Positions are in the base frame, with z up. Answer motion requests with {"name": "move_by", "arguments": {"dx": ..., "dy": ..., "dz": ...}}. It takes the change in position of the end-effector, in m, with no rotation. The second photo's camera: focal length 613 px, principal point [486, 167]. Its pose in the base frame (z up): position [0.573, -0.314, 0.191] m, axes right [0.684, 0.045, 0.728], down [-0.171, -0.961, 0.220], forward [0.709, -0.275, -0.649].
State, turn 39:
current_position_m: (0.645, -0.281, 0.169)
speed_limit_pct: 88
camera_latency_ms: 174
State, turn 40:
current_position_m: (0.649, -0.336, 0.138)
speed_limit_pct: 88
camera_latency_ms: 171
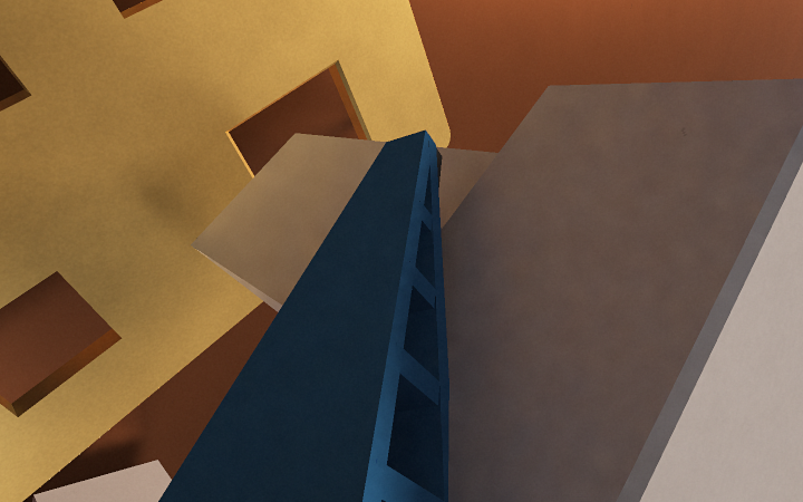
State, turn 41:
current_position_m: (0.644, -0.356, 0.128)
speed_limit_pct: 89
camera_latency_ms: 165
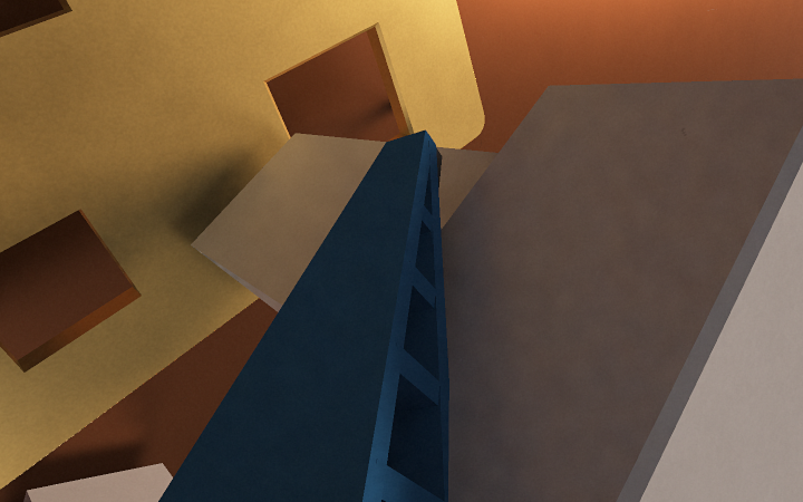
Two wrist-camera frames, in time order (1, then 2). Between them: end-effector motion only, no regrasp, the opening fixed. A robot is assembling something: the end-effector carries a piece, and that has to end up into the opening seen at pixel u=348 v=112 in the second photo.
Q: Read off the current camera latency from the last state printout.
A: 165 ms
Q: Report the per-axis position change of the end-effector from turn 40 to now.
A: (-0.005, -0.020, -0.010)
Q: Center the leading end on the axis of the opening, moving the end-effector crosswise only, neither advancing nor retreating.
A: {"name": "move_by", "arguments": {"dx": 0.024, "dy": 0.028, "dz": 0.000}}
